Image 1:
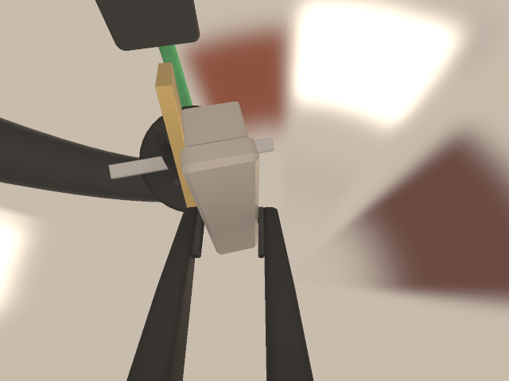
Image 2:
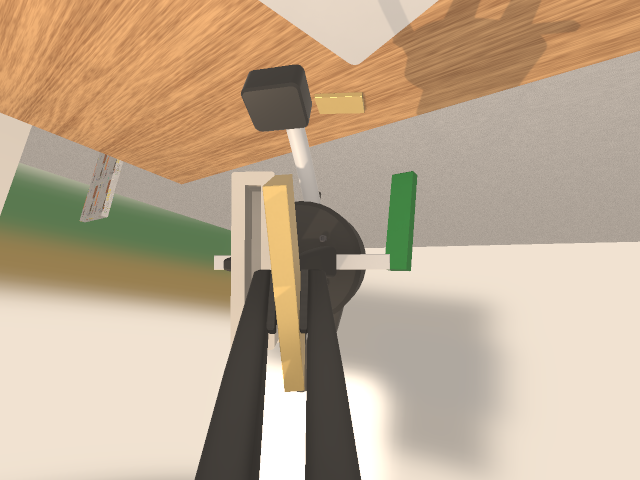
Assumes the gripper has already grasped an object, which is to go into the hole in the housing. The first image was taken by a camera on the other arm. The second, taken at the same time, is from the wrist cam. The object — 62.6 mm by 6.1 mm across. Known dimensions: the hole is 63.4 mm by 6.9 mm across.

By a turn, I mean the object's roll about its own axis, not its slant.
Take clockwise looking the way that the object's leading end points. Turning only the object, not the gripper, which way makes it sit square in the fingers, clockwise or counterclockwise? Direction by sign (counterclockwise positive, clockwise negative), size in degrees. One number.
-3
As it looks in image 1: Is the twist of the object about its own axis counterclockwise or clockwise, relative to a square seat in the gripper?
clockwise
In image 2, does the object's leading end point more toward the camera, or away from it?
away
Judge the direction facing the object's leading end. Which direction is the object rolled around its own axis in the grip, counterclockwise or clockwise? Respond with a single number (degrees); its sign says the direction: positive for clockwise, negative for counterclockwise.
+3
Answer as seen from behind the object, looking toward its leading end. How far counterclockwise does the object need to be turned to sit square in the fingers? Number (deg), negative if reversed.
-3
